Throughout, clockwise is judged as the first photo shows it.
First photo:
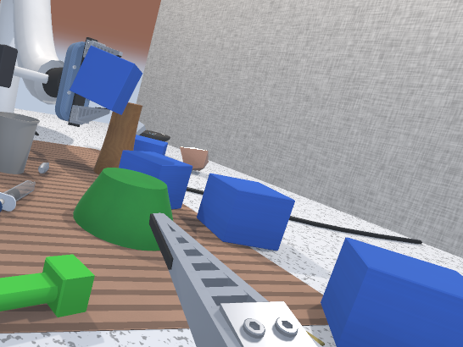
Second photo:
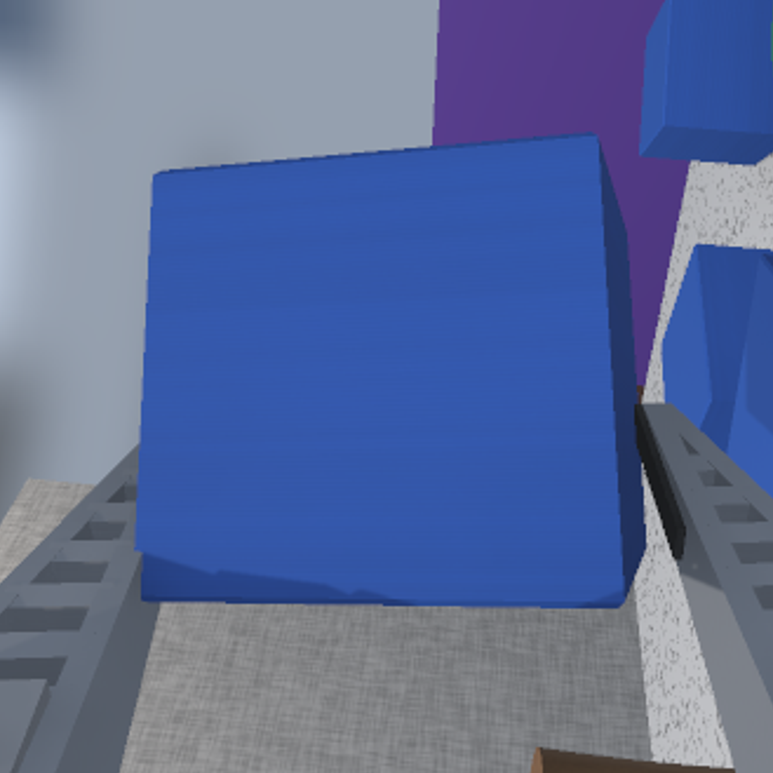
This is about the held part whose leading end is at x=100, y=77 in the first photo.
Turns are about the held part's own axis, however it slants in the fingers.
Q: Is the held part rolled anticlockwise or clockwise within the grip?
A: Clockwise
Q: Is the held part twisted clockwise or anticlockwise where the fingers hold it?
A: Clockwise
